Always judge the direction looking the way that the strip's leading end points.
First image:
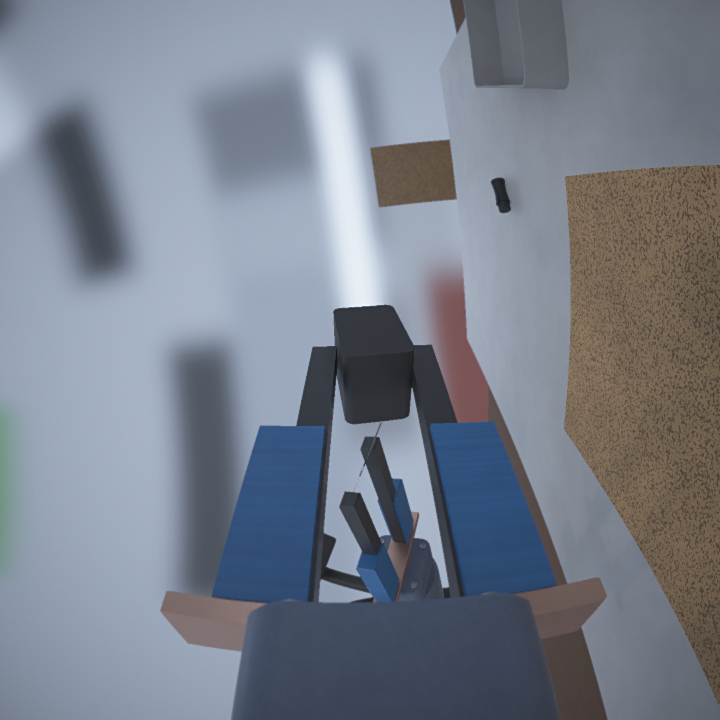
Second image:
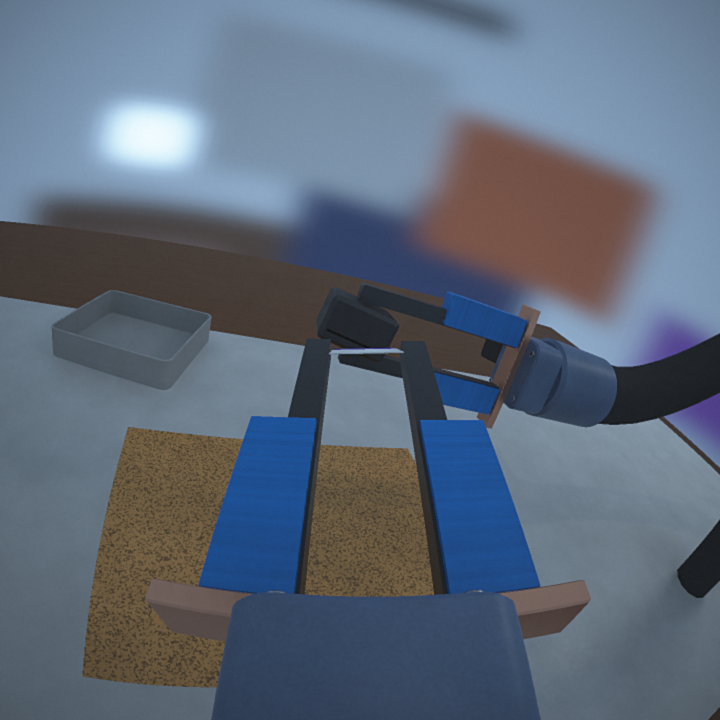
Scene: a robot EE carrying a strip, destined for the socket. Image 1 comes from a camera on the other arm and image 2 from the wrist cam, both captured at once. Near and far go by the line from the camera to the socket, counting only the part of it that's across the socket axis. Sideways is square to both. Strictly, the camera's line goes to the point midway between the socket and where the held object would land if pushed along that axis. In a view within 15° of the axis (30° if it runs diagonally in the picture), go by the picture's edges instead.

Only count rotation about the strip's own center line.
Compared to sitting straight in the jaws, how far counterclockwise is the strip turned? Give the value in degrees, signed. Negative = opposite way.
+2
